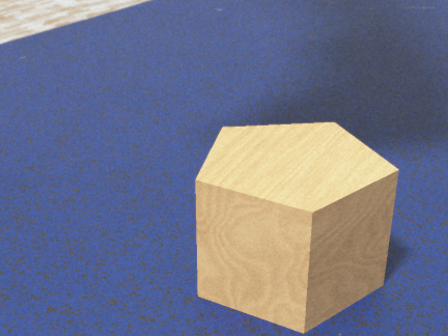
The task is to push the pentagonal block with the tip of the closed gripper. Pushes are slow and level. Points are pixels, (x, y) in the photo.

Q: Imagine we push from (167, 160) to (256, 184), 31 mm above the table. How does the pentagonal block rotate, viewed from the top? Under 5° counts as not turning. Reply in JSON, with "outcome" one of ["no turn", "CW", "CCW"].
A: {"outcome": "no turn"}
